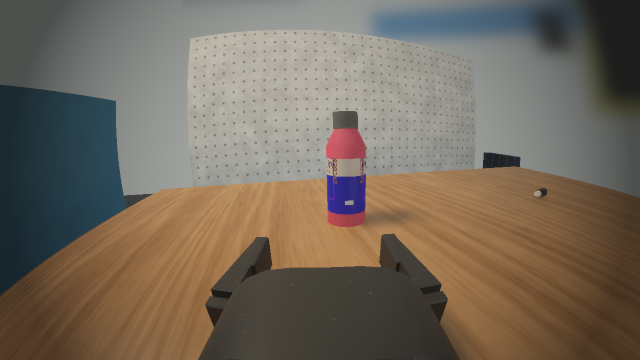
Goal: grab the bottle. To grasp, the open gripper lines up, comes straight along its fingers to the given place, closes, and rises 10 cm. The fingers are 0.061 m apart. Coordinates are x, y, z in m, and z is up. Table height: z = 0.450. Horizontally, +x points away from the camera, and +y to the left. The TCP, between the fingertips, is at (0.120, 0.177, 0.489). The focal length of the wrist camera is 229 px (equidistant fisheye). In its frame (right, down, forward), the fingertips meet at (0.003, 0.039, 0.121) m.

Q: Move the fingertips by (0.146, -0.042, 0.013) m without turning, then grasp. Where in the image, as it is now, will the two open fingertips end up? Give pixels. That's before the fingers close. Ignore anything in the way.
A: (332, 177) and (384, 176)

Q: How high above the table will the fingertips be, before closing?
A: 0.052 m

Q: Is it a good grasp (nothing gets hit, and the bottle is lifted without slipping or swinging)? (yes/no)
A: no

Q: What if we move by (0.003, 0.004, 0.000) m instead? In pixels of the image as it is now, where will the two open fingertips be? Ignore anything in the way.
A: (264, 249) and (371, 247)

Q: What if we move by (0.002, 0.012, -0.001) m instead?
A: (251, 251) and (357, 251)
